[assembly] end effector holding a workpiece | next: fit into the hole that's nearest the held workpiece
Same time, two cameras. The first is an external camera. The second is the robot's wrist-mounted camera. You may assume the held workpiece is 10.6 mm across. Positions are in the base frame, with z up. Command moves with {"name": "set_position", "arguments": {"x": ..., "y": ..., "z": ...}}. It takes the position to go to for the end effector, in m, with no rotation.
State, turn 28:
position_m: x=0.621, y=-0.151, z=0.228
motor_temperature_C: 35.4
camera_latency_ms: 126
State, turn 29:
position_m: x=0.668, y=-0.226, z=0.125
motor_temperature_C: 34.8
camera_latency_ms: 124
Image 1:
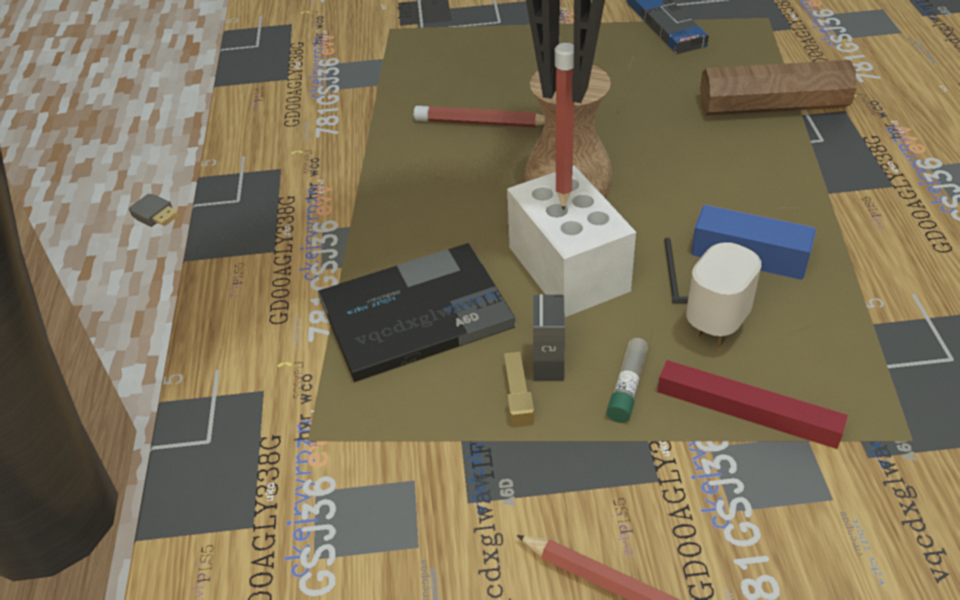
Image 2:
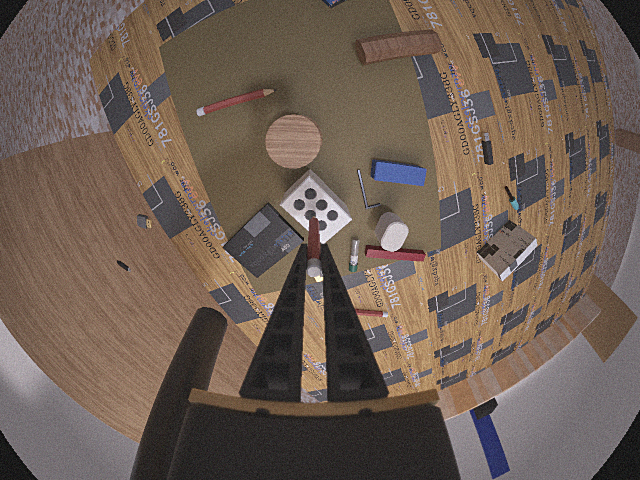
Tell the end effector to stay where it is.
{"name": "set_position", "arguments": {"x": 0.668, "y": -0.226, "z": 0.125}}
